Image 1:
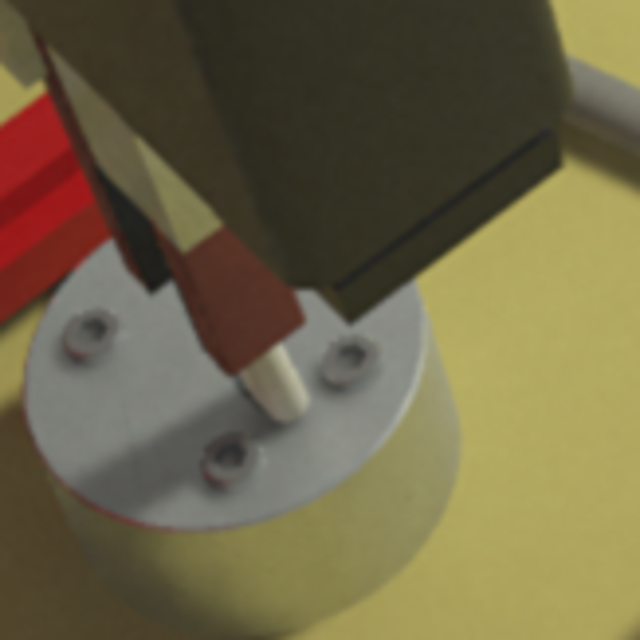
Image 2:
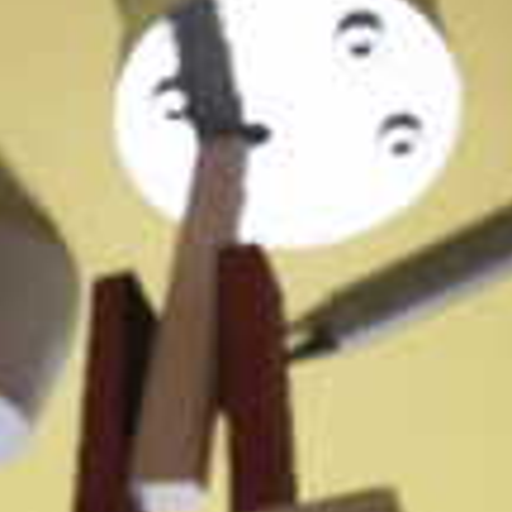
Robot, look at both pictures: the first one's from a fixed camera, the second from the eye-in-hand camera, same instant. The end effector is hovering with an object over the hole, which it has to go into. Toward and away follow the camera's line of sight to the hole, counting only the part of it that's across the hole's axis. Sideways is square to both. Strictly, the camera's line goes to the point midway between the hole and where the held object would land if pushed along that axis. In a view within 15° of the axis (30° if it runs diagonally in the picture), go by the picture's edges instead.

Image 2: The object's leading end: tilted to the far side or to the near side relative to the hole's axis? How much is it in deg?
Far side, 4.4°

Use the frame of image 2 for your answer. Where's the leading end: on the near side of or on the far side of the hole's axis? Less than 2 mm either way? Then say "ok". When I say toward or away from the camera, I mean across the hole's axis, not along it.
ok

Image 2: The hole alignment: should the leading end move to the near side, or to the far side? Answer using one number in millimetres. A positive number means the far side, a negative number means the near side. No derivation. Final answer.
-1.0

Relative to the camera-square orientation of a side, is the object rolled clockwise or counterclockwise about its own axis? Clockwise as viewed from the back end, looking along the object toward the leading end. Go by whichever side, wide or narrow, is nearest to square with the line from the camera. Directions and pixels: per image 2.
Counterclockwise
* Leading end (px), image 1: (277, 391)
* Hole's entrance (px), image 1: (264, 384)
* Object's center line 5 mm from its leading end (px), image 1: (267, 372)
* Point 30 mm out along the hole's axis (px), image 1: (205, 227)
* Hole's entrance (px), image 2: (243, 138)
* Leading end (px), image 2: (222, 154)
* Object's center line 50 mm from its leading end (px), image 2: (173, 449)
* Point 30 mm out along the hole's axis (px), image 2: (253, 308)
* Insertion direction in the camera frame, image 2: [-0.01, -0.56, 0.83]
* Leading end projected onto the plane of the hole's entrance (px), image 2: (221, 145)
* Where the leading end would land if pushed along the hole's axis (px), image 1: (281, 400)
